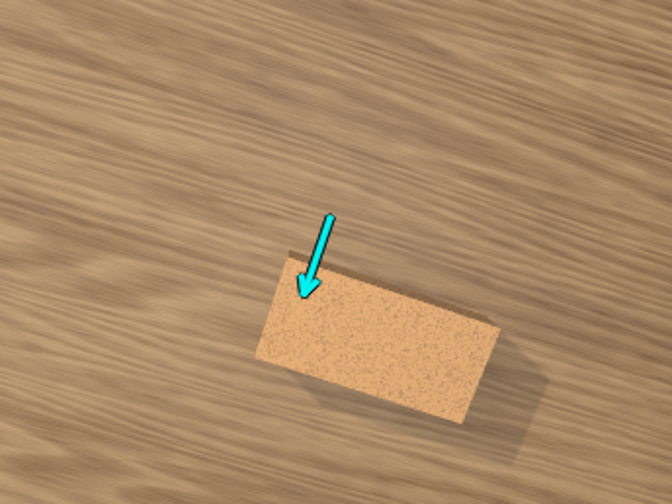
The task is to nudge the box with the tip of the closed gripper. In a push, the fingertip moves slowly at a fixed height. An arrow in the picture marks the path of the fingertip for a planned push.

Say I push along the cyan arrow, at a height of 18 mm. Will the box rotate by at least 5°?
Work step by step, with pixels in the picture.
The push goes from (330, 217) to (303, 293).
In the picture, it goes mostly down.
The center of mass is at (374, 335).
The push's line passes left of the center of mass.
Pushing down, left of the center of mass, turns it counterclockwise.
Answer: Yes
